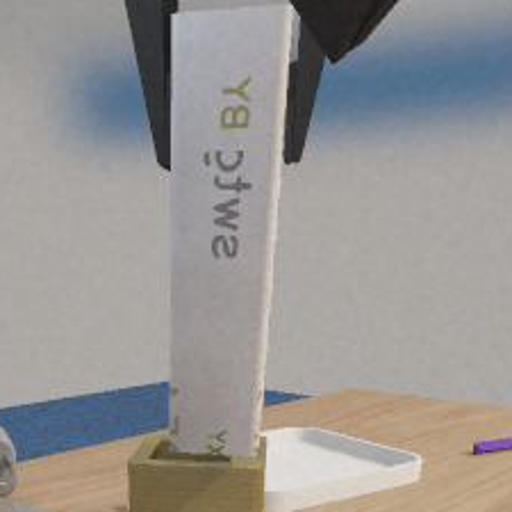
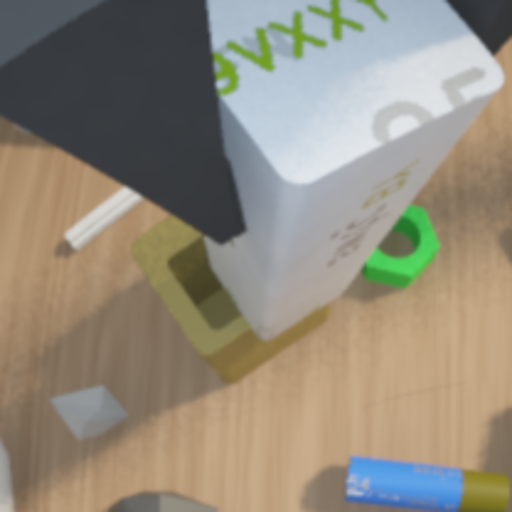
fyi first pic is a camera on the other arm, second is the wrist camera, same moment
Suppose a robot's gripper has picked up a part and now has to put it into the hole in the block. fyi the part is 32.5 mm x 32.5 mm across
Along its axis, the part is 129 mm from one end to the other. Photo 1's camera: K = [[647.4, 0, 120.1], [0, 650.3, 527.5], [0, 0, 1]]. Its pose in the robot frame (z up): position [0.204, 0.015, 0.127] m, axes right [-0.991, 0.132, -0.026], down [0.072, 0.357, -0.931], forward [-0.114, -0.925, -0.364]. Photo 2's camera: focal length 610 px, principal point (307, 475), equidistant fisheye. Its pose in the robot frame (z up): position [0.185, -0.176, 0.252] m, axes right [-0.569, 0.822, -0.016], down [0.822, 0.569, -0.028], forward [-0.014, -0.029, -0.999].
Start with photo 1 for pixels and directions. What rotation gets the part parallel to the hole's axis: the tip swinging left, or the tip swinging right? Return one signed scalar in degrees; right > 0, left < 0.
1
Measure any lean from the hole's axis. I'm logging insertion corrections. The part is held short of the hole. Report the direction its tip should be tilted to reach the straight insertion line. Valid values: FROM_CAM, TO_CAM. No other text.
TO_CAM
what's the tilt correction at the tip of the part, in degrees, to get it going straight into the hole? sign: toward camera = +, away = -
+9°
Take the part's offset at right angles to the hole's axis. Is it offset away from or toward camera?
Toward
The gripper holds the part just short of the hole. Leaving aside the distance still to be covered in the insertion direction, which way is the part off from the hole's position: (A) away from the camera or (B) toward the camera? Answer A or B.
B
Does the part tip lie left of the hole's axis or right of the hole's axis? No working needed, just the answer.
right
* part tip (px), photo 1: (216, 437)
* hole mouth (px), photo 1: (193, 450)
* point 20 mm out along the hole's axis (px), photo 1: (193, 402)
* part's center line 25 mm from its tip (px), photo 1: (219, 374)
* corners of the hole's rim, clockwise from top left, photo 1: (161, 439), (235, 442), (230, 462), (147, 459)
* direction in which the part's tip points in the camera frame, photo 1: [0.03, 0.86, 0.51]
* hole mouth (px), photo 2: (228, 269)
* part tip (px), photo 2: (277, 275)
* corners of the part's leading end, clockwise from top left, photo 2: (207, 261), (292, 210), (347, 290), (262, 344)
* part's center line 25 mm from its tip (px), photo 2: (281, 254)
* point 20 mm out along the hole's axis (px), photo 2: (219, 246)
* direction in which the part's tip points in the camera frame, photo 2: [-0.10, -0.08, 0.99]
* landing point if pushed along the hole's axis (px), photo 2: (279, 284)
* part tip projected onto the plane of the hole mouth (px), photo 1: (215, 460)
